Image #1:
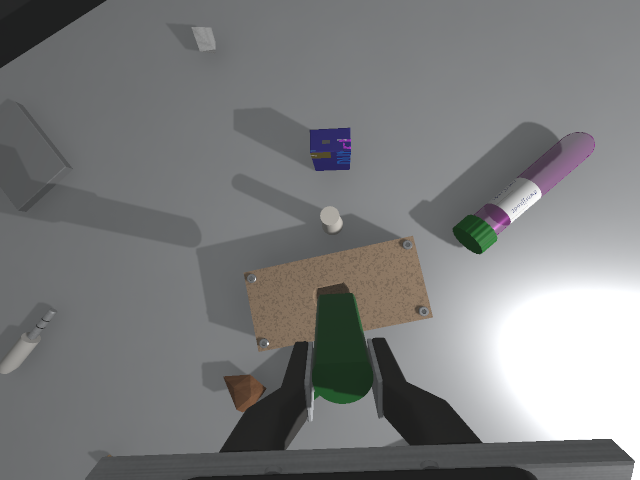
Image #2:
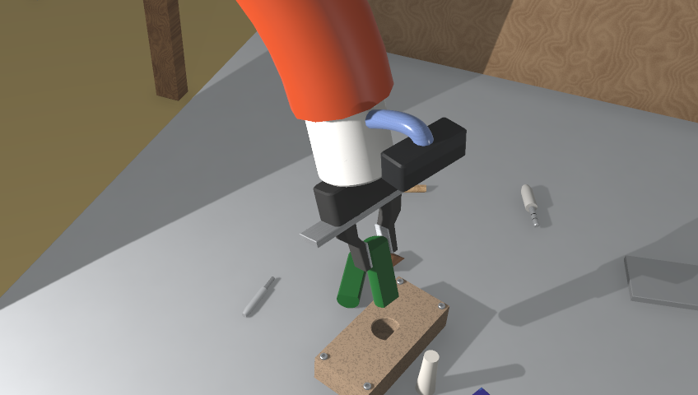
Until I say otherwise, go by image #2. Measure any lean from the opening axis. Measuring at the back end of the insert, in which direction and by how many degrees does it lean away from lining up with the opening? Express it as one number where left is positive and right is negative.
+15°
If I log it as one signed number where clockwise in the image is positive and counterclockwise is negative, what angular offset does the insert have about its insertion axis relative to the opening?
9°
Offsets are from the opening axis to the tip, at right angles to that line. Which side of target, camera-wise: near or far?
Near.
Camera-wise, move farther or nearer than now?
Farther
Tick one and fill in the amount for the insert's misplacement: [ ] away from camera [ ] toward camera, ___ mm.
Toward camera, 4.2 mm
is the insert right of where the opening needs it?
no
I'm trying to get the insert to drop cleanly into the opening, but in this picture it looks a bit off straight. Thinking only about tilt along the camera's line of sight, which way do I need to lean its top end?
Toward the camera
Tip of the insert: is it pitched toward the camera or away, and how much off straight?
Toward, 10°
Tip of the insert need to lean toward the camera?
No
